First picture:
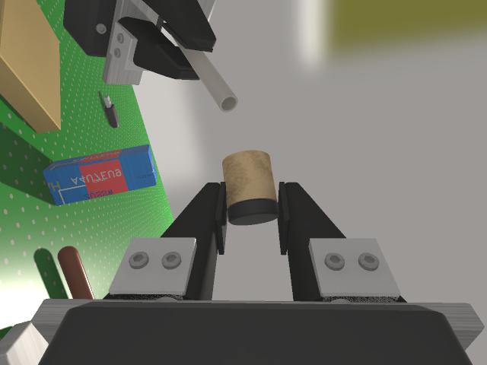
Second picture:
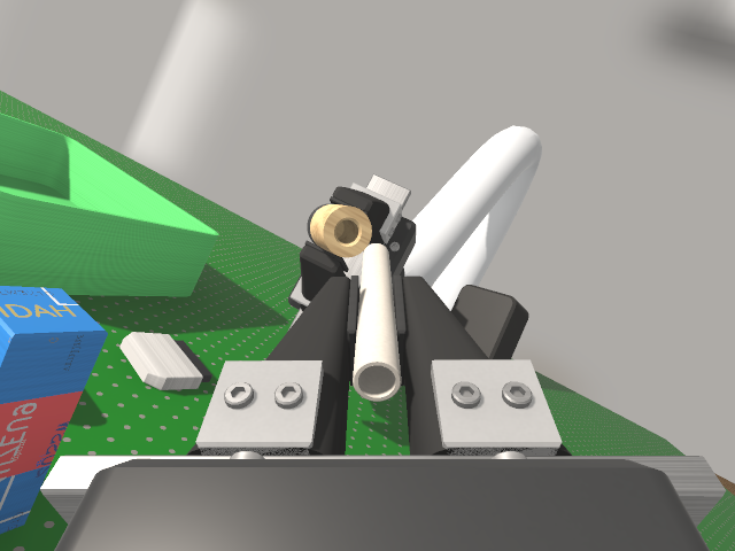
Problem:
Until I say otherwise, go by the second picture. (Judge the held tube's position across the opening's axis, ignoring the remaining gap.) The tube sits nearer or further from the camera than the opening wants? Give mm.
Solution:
Further, 2.4 mm.
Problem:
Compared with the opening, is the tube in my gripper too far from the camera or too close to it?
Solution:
It's too far from the camera.
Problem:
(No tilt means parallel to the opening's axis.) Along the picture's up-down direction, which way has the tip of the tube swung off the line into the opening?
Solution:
Upward
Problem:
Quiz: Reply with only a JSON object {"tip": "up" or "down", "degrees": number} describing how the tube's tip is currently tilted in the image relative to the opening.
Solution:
{"tip": "up", "degrees": 15.7}
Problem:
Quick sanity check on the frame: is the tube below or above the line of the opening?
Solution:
Below
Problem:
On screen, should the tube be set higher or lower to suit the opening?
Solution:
higher
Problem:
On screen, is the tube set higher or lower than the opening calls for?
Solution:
lower
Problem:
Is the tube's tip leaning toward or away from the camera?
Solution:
It's leaning away from the camera.
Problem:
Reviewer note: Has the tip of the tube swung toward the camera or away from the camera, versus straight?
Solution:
The tip has swung 19.0° away from the camera.
